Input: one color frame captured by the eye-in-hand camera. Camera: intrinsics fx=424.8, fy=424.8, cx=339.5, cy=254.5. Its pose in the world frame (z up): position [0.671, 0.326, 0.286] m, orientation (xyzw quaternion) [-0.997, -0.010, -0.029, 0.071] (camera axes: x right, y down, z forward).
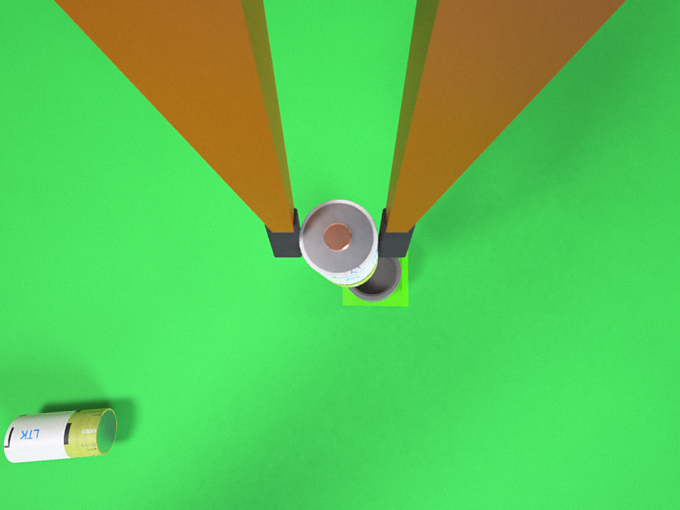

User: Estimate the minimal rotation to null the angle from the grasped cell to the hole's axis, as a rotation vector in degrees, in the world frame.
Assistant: [0, 0, 0]
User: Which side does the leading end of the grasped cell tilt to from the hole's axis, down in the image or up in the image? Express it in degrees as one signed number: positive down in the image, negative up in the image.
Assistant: 0
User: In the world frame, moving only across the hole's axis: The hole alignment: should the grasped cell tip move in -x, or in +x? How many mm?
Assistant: 9.5 mm +x
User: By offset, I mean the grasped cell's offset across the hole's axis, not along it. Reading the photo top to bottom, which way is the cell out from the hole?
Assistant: Toward the bottom
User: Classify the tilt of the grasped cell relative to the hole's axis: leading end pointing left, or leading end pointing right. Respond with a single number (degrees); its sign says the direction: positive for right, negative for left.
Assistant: 0
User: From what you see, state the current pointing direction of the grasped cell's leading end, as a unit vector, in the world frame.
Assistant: [0.15, 0.00, -0.99]
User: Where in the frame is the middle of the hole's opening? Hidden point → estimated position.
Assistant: (371, 271)
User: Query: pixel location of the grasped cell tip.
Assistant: (348, 258)
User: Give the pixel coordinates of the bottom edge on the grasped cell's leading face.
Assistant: (348, 287)
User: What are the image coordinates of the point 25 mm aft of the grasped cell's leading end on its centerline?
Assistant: (343, 249)
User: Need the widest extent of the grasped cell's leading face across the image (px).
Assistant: 58
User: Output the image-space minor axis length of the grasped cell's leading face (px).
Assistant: 57
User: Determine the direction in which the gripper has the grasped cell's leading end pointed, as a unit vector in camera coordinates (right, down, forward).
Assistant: [0.09, 0.14, 0.99]
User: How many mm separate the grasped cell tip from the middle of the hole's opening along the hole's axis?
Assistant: Can't tell exactly when looking along the axis: about 48 to 75 mm. A side view would help.
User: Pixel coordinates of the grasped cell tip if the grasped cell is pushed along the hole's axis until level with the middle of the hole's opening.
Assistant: (355, 273)
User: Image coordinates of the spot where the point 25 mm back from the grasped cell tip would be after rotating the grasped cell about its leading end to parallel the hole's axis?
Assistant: (344, 249)
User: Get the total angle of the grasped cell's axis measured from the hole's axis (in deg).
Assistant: 0
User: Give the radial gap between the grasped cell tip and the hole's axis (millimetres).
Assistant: 9.8
